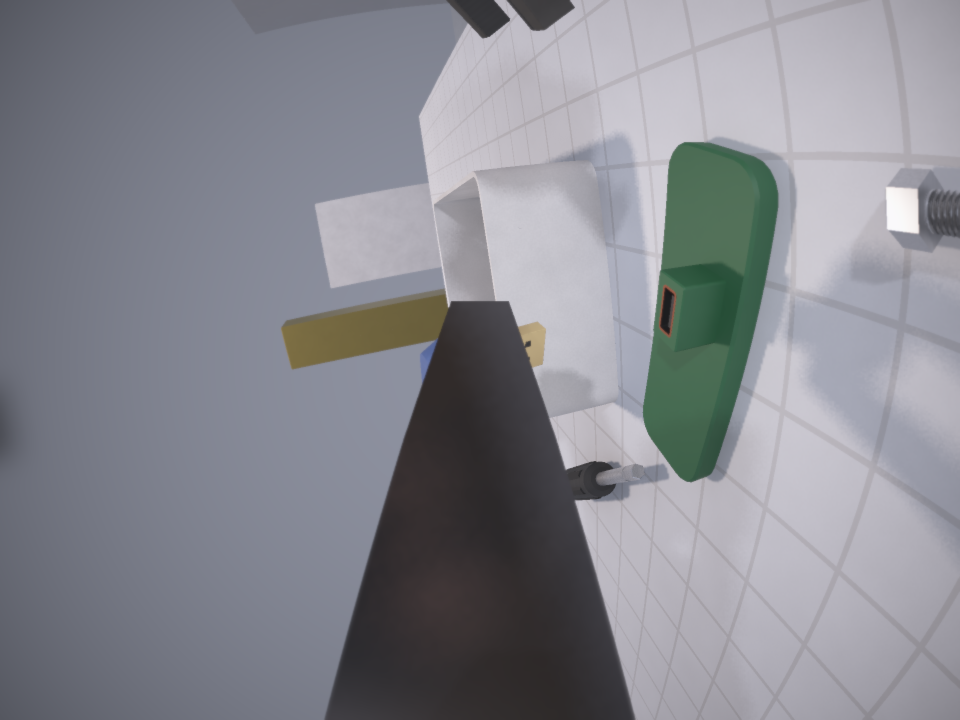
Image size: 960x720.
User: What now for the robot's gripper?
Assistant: Swing the held part's tail end 4° toward the top of the picture and 13° to the far side, pivoting on its tip. Twist it 3° counterclockwise, as seen from its tail end. Shift the held part 1.8 mm toward the top of the picture and 15.9 mm to the near side. Then slide it straight in.
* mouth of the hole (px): (667, 311)
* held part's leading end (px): (540, 343)
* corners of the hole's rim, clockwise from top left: (664, 286), (675, 294), (669, 335), (660, 326)
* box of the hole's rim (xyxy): [660, 286, 675, 335]
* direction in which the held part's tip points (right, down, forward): [0.89, -0.26, 0.37]
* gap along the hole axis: 32.5 mm
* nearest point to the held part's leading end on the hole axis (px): (556, 332)
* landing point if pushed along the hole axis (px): (641, 322)
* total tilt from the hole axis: 14°
